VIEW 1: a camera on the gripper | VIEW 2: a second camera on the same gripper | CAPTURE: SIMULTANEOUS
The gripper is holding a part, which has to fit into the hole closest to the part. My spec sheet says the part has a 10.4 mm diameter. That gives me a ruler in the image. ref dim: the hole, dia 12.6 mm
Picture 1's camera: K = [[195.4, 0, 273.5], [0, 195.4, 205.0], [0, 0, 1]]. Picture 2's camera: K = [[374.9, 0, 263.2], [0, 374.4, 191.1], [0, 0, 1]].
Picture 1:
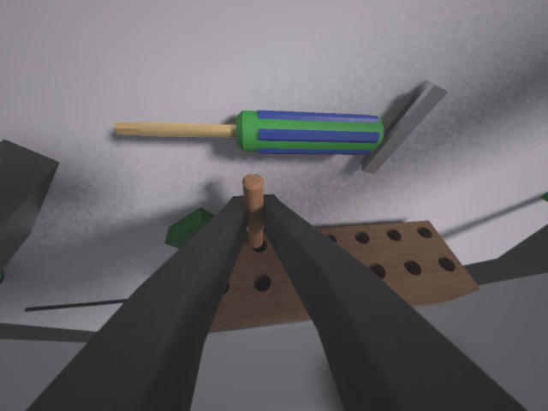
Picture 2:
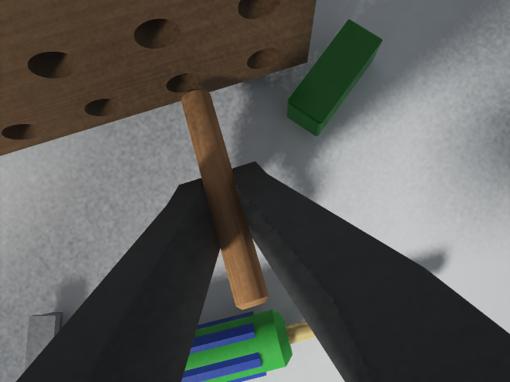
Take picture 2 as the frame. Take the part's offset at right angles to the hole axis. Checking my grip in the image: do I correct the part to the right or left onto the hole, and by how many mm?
Left, 2.5 mm
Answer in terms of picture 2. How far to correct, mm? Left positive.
2.5 mm
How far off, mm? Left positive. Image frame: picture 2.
-2.5 mm
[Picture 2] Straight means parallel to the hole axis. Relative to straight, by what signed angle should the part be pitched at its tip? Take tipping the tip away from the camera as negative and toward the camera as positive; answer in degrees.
+5°
